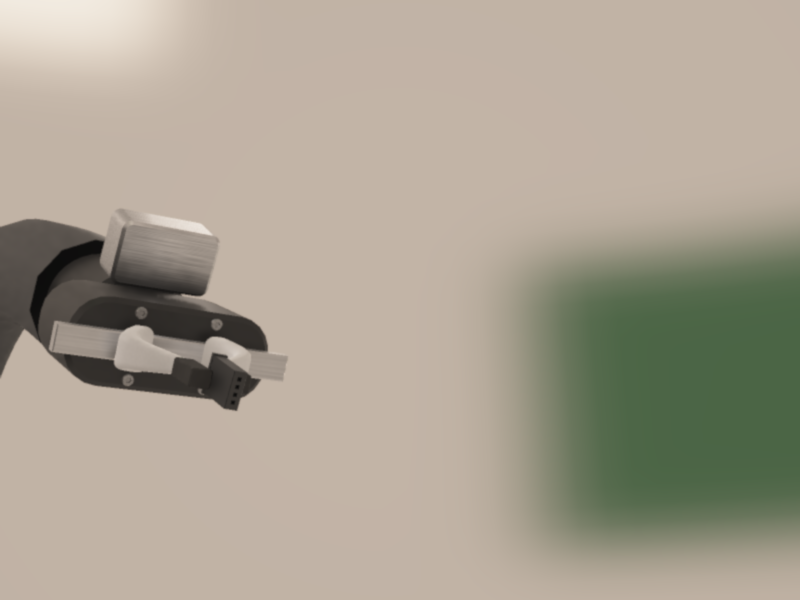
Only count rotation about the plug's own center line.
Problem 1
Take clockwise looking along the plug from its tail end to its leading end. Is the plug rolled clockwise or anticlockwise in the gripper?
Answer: anticlockwise
